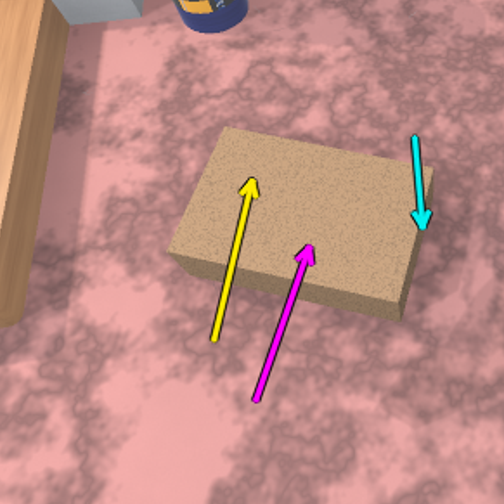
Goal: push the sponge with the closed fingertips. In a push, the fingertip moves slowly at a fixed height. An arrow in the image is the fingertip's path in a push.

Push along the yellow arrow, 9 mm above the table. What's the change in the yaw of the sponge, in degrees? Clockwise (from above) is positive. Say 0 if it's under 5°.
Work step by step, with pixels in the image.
The push goes from [214, 339] to [252, 181].
In the image, it goes mostly up.
The center of mass is at [310, 222]. Projected to the push's height, it's at [312, 226].
The push's line passes left of the center of mass.
Pushing up, left of the center of mass, turns it clockwise.
Answer: 46
